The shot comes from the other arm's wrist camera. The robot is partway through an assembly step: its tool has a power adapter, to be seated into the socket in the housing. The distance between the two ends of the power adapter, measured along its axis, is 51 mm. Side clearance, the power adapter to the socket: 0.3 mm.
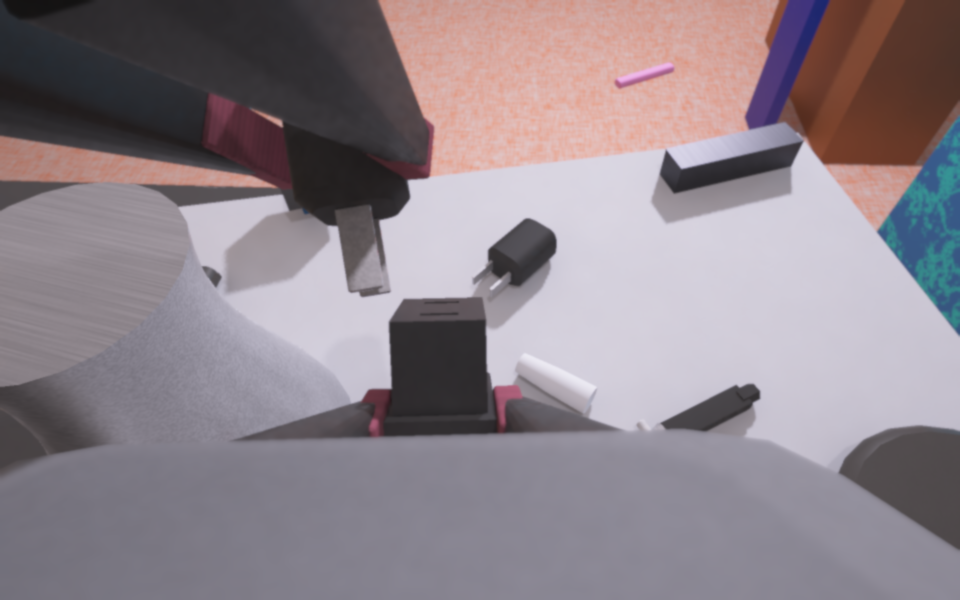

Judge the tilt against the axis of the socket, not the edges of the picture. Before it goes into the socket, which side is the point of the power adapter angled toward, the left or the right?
It's angled toward the right.
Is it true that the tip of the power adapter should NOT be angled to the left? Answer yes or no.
no
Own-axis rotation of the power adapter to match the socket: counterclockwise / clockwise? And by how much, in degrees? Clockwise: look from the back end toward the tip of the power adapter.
2.2° clockwise
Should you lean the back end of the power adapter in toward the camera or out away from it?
toward
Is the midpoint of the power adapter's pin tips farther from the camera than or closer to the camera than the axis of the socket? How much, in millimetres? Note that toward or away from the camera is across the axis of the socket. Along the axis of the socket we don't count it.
3 mm farther
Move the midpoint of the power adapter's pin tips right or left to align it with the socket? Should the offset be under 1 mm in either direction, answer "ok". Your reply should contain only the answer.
right
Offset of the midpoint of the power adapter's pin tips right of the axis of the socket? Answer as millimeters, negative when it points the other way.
-13
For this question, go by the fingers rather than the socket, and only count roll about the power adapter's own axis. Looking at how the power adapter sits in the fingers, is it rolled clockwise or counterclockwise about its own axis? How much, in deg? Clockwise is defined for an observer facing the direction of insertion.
27.1° counterclockwise
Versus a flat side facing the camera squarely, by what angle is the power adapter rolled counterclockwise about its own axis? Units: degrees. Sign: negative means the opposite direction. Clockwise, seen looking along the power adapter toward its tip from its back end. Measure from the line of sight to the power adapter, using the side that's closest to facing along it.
-7.4
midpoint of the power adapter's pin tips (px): [371, 293]
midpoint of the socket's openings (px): [440, 307]
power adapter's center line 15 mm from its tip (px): [358, 217]
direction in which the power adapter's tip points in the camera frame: [0.17, 0.98, -0.05]
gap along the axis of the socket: 3 mm
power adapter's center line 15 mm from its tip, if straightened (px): [367, 214]
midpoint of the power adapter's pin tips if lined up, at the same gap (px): [440, 292]
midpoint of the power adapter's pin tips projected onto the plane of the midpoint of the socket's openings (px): [372, 308]
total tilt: 15.0°
